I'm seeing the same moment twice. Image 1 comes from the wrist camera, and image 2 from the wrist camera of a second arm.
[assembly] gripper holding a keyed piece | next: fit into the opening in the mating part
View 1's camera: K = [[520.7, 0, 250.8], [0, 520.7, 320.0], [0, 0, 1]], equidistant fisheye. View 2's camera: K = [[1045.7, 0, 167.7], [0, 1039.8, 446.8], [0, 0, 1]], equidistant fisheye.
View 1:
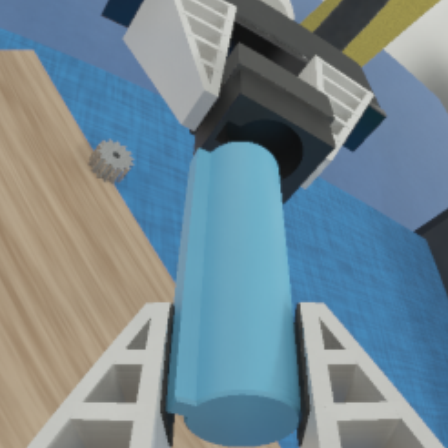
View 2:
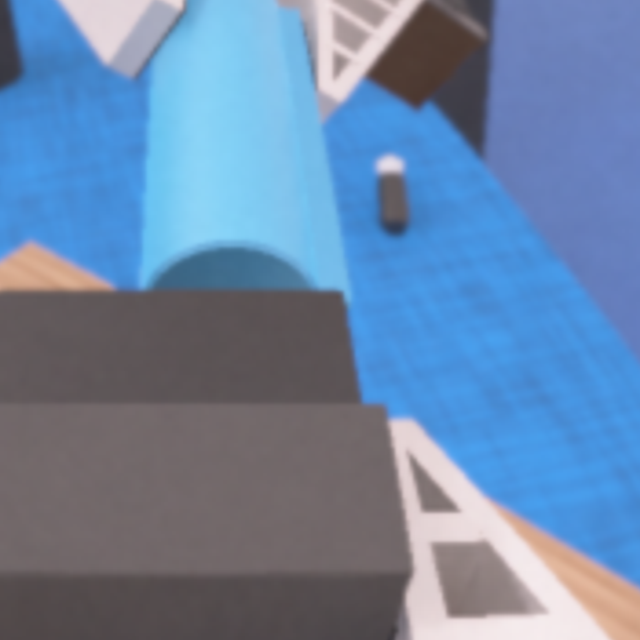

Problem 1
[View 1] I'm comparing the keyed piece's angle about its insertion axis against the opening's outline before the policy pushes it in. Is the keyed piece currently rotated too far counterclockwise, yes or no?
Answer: Yes.
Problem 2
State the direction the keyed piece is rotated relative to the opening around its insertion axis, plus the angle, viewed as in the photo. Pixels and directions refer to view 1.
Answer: counterclockwise, 6°
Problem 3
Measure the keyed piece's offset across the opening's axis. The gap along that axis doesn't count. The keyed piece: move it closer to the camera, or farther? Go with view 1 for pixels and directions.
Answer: Farther
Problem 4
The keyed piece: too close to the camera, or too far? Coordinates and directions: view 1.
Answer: Too close
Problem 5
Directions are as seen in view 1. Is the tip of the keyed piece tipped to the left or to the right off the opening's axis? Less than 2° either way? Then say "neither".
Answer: neither
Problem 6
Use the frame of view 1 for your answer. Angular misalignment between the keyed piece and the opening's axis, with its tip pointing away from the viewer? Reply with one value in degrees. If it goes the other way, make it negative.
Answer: 1
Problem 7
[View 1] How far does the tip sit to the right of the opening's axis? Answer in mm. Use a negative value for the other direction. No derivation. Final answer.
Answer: -7
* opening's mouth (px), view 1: [264, 152]
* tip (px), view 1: [240, 172]
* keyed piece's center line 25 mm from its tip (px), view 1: [240, 234]
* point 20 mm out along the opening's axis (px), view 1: [267, 195]
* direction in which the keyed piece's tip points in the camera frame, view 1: [-0.02, -0.77, 0.64]
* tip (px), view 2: [230, 312]
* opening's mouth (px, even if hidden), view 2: [168, 382]
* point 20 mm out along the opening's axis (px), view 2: [168, 255]
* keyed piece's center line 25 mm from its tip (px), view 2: [224, 179]
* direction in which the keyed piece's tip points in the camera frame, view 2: [-0.01, 0.77, -0.63]
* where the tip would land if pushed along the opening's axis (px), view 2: [235, 396]
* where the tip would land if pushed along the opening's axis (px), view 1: [240, 147]
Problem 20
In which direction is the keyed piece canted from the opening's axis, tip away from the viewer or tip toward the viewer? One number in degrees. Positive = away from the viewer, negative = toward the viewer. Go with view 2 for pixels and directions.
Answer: 1
